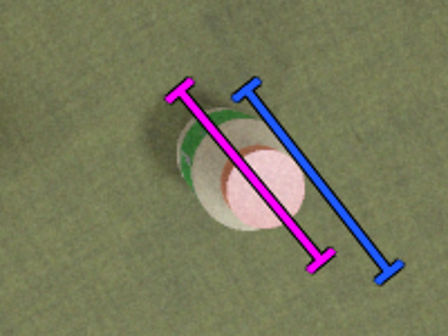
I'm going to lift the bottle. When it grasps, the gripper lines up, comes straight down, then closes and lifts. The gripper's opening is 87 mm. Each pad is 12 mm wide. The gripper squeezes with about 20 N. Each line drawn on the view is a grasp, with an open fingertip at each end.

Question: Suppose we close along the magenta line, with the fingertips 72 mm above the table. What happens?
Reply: It's held firmly, and lifts cleanly.
